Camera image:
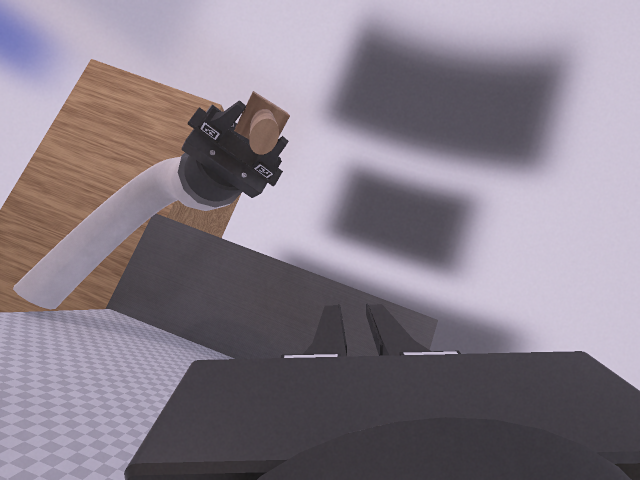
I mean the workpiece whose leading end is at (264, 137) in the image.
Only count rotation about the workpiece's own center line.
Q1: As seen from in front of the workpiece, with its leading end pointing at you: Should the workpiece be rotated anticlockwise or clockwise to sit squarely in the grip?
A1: Clockwise
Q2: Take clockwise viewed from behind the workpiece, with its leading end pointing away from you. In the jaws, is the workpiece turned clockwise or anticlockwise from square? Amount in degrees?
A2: Clockwise, 9 degrees
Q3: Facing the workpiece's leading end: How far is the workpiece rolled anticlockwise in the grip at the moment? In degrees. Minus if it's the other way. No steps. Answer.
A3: 9
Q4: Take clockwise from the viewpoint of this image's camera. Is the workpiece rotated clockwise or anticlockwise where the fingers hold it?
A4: Anticlockwise
